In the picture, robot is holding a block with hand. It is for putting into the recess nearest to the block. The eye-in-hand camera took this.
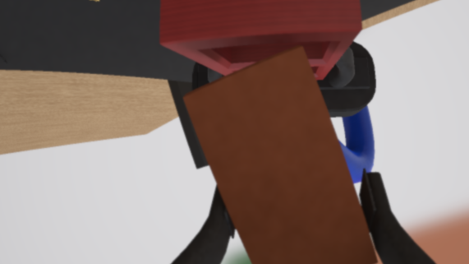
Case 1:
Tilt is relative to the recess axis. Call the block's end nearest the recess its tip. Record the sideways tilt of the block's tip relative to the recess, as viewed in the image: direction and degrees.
Left, 19°

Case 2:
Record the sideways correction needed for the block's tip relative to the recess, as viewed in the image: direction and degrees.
Right, 19°

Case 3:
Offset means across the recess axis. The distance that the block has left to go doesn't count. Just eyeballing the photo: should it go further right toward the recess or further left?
It should go further right.

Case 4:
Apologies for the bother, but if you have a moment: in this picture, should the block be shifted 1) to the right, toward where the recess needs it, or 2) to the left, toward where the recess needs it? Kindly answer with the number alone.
1

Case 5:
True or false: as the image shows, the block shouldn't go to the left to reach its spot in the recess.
True

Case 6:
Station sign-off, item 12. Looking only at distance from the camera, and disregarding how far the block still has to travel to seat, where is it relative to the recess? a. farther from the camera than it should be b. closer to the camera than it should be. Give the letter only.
b

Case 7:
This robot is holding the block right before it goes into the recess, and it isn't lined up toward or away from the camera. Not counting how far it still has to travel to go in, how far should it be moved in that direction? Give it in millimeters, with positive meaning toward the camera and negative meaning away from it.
-12.9 mm

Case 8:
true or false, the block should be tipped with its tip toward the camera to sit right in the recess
true
